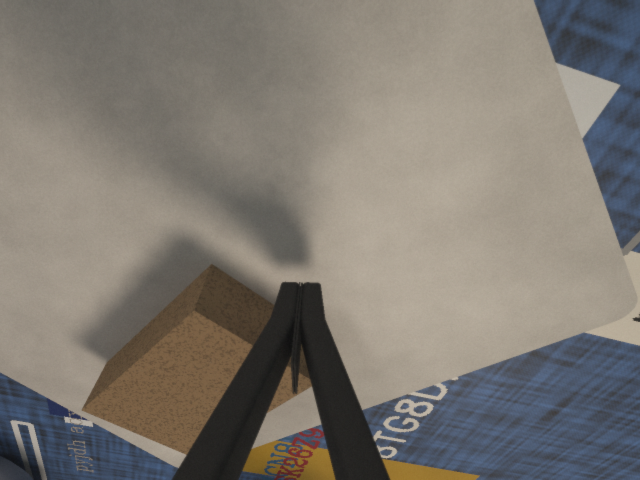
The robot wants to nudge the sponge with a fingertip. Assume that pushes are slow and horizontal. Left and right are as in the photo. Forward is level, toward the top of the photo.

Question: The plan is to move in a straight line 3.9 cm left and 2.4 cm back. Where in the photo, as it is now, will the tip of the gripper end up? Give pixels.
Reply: (209, 336)

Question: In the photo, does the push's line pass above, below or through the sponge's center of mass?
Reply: Above it

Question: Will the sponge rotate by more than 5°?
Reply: Yes.

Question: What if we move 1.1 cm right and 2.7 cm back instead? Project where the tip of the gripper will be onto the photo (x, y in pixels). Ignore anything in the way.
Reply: (328, 343)

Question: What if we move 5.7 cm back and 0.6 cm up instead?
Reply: (304, 398)

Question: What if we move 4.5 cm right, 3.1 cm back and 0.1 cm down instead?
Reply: (407, 349)

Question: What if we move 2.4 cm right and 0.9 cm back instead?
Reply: (362, 315)
